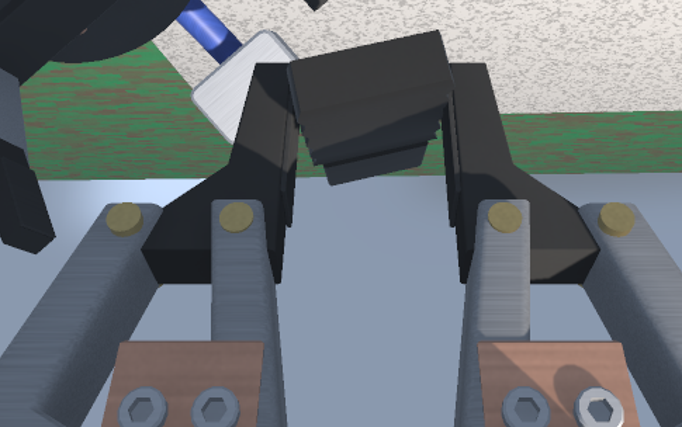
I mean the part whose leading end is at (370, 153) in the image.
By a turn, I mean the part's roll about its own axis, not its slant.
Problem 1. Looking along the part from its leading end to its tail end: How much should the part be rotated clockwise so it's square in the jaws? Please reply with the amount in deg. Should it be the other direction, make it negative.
-13
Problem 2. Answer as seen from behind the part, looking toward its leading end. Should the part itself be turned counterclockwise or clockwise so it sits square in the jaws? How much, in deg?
clockwise, 13°
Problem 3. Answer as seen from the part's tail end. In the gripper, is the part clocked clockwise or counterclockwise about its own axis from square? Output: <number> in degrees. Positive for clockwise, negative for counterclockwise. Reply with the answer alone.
-13
